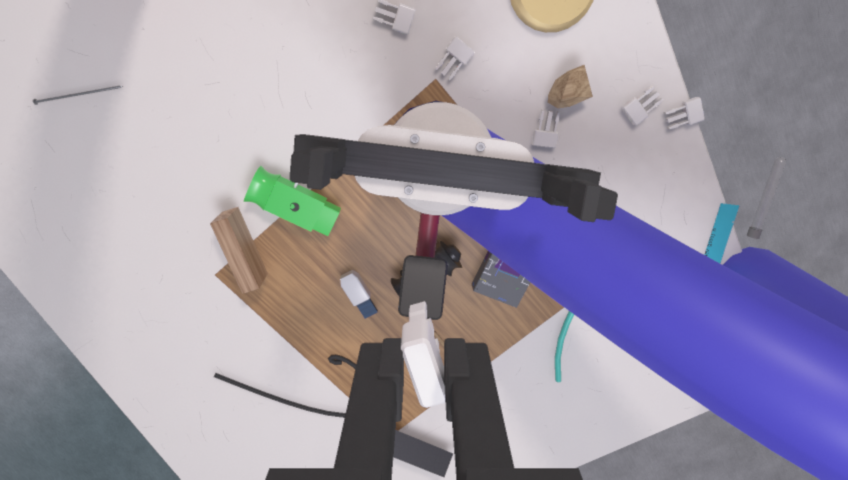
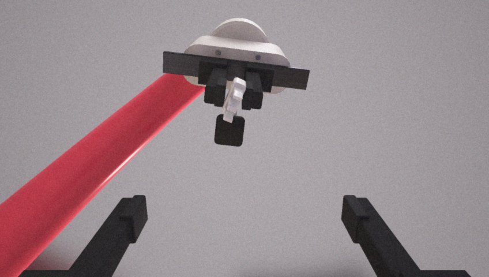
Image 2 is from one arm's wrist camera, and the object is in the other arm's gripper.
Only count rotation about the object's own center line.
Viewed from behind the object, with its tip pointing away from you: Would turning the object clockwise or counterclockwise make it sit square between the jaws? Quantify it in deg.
17° clockwise
